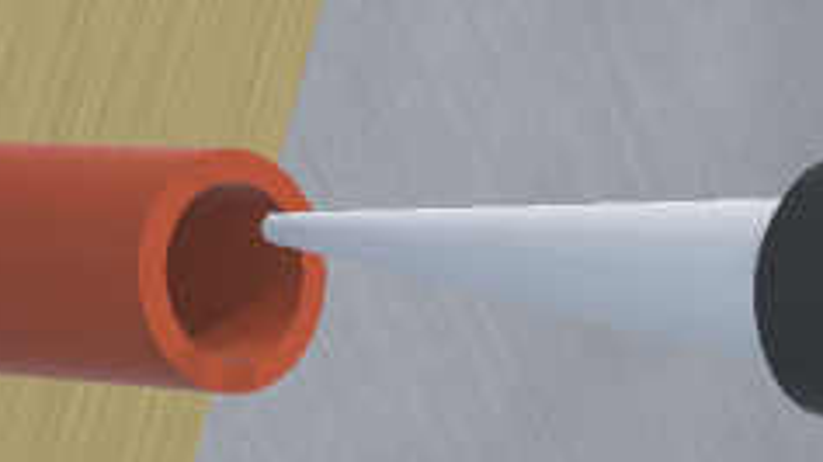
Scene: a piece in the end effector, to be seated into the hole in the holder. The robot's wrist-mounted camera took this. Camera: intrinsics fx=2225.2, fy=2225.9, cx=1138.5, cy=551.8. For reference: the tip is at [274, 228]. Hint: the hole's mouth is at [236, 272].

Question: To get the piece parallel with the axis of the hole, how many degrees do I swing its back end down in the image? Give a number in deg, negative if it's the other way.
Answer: -2.3
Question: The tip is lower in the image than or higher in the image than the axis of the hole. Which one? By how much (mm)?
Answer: higher, 2.0 mm
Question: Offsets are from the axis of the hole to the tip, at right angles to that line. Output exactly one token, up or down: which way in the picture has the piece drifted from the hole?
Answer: up
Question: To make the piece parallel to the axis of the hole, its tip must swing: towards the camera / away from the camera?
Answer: towards
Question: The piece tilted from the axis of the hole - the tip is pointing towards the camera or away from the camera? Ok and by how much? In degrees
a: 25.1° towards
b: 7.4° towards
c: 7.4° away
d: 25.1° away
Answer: c
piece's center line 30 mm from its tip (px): [804, 284]
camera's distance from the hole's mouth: 10.8 cm
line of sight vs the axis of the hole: 44.8°
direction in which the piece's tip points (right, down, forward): [-0.86, -0.14, 0.50]
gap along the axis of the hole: 2.3 mm
